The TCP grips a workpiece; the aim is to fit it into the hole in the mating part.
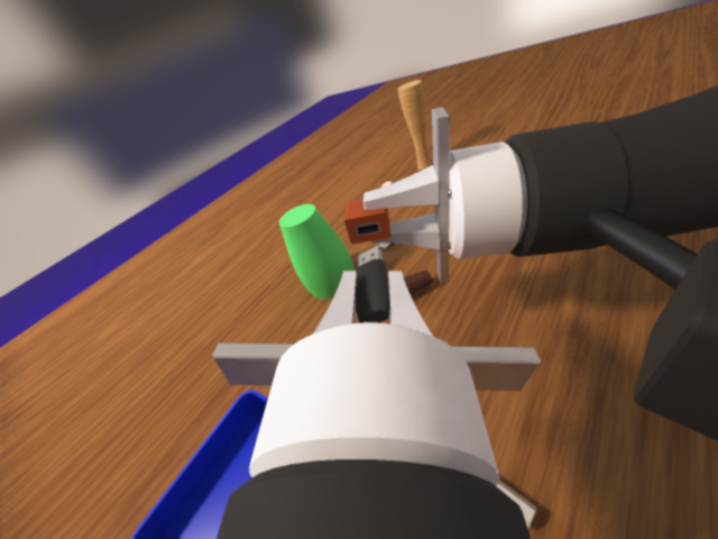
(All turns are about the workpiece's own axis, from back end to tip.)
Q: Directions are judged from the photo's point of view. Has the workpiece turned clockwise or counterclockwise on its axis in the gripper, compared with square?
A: Counterclockwise
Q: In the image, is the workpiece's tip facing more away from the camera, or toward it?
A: Away
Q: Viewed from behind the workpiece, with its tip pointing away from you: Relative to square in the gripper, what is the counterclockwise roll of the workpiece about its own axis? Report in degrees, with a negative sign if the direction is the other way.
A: 32
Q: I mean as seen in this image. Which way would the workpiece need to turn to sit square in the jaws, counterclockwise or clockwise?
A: Clockwise
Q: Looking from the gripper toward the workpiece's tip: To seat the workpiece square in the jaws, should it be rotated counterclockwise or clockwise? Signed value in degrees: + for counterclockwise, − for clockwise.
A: -32
